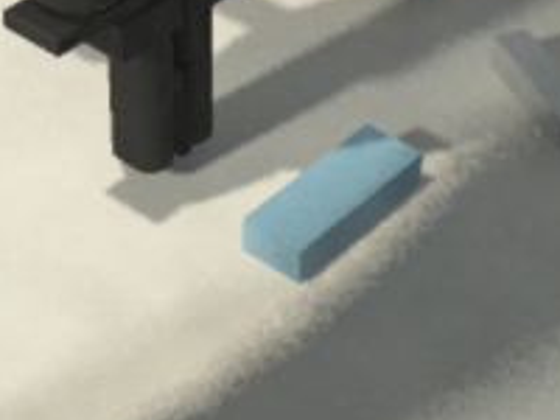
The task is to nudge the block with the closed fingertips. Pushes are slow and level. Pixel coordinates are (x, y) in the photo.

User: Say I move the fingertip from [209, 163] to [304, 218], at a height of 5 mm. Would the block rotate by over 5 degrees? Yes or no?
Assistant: Yes
